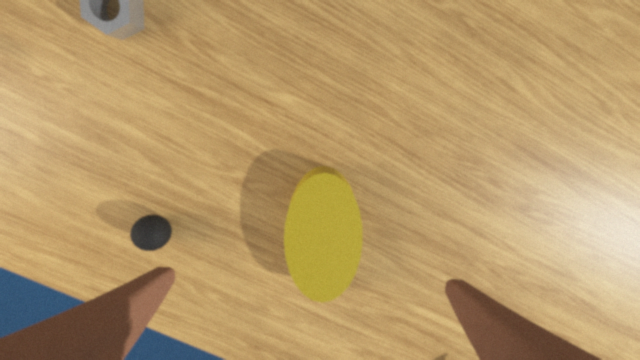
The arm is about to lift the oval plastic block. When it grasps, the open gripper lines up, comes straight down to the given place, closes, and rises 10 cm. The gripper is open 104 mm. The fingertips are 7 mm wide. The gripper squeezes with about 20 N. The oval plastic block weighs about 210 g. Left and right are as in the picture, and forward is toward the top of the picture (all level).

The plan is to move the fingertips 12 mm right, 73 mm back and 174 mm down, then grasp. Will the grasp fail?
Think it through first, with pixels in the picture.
Open fingertips: [276, 241] and [378, 246]
Their height above the table: 5 mm
Way in: clear.
The fingers overlap it by 26 mm from their tips.
Width at the pads: 71 mm
Once gripped, the pads press on it about 5° from head-on.
Weight: about 210 g
Center of mass: [323, 234], 15 mm horizontally from the middle of where it's gripped
The pads can hold that.
Answer: No.
